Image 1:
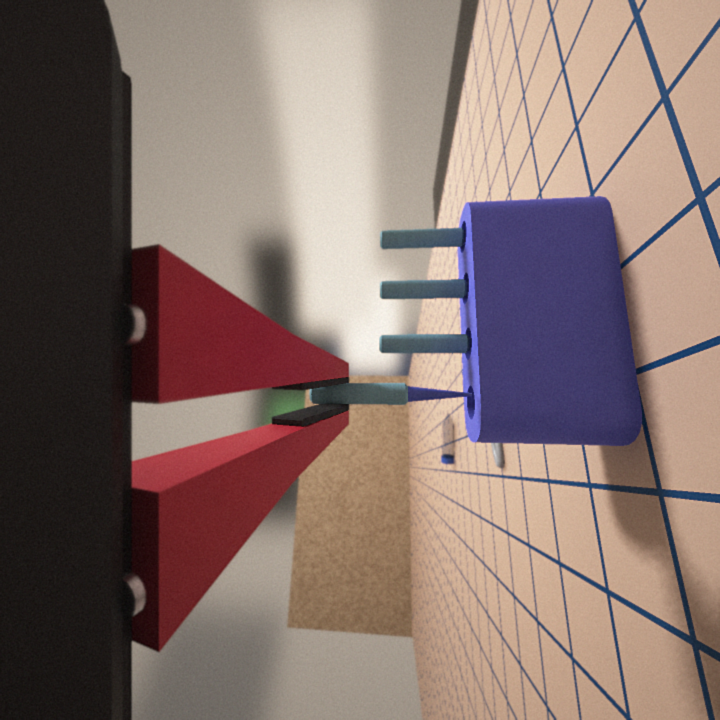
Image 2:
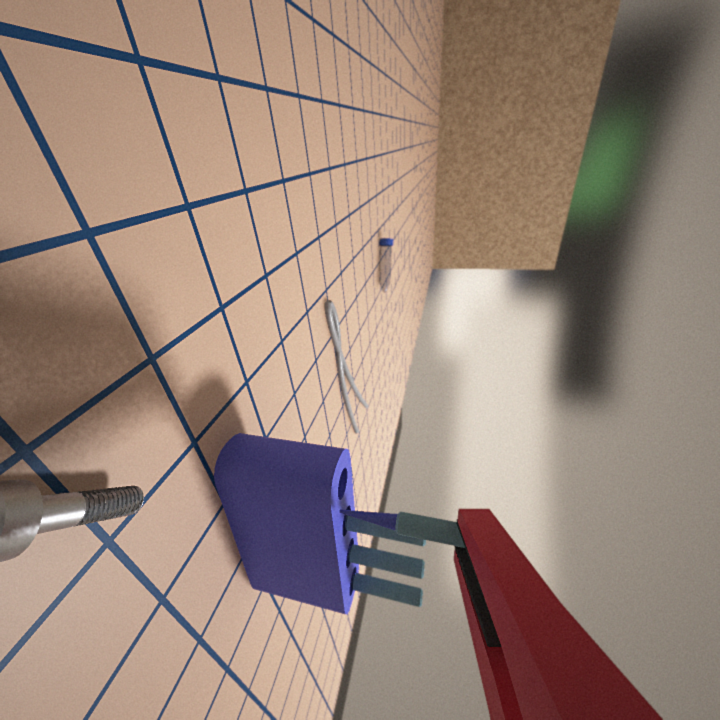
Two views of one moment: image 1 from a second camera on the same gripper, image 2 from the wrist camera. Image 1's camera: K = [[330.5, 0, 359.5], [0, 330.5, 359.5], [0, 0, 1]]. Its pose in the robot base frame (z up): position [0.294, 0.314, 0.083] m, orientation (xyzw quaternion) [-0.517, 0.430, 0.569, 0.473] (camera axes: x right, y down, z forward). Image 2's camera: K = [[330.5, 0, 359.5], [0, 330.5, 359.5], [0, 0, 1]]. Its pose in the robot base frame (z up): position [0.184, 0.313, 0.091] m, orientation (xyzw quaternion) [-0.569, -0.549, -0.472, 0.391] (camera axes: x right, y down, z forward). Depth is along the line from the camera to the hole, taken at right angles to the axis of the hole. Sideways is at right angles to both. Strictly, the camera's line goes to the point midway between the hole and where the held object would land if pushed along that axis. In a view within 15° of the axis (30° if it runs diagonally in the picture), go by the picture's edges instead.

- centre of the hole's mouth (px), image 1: [470, 402]
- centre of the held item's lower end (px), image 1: [471, 394]
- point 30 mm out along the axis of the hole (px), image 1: [394, 401]
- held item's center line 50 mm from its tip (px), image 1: [334, 393]
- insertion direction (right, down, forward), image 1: [1.00, 0.00, -0.10]
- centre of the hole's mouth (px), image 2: [342, 483]
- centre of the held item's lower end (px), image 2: [339, 511]
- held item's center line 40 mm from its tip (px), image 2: [442, 531]
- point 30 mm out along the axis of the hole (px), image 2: [413, 495]
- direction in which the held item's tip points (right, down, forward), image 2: [-0.97, -0.07, 0.25]
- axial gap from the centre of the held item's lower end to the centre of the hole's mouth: 2.3 mm
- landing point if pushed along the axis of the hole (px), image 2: [334, 510]
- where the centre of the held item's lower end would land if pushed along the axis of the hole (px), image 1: [478, 394]
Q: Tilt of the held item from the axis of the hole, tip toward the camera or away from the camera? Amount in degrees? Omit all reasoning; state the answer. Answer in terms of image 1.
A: 0°
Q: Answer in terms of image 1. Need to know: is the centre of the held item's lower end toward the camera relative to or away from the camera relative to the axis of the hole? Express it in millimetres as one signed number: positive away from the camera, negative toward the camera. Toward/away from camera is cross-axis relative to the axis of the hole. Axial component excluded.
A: -11.7
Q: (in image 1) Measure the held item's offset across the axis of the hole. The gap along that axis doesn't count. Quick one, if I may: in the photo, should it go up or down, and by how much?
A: Down, 2.9 mm
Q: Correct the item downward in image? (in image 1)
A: Yes
